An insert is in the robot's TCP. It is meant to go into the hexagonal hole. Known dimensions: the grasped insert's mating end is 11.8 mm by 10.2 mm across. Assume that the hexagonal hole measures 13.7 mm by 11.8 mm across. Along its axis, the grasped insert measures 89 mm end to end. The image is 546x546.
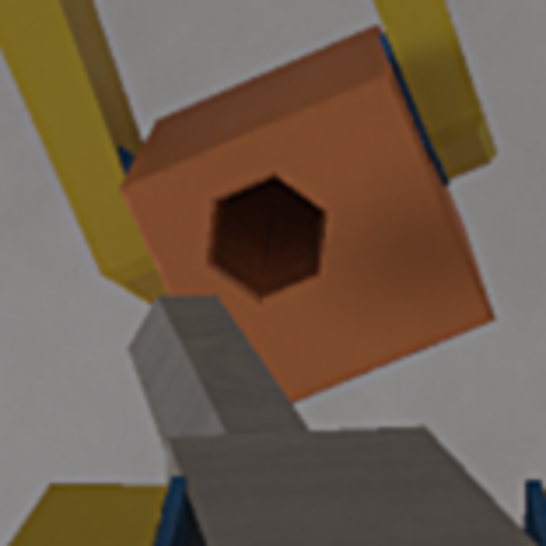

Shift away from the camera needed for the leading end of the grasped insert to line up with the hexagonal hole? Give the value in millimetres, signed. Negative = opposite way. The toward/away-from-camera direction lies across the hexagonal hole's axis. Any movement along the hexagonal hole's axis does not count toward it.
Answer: -8

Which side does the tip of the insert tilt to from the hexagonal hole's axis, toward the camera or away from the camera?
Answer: Away

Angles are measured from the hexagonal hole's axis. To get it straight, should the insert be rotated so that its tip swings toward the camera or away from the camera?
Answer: Toward the camera

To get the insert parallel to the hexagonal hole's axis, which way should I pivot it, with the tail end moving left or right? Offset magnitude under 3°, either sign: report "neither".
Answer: Left

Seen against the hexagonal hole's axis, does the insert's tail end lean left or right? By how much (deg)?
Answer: Right, 10°
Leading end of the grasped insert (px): (187, 346)
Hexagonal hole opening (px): (268, 238)
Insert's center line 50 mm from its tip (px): (266, 497)
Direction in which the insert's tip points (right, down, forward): [-0.19, -0.18, 0.97]
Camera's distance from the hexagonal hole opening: 18.5 cm

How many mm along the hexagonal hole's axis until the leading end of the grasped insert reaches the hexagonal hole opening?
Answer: Unclear when looking along the axis: about 9 to 28 mm. A side view would settle it.
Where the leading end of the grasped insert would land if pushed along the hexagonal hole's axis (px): (199, 300)
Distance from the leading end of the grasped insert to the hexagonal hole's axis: 10 mm
